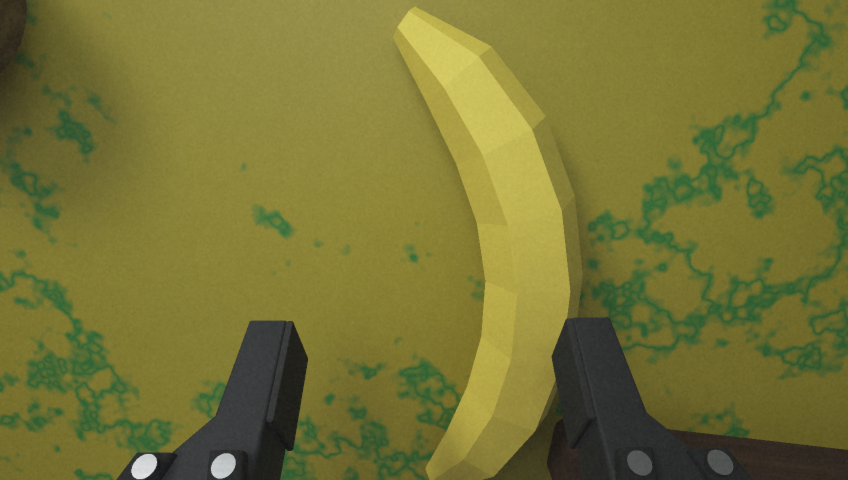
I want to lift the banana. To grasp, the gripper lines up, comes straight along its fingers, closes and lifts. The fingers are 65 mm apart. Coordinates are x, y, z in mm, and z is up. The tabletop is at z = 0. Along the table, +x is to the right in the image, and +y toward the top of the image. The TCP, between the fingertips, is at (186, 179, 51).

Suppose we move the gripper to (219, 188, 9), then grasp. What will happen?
It's held firmly, and lifts cleanly.
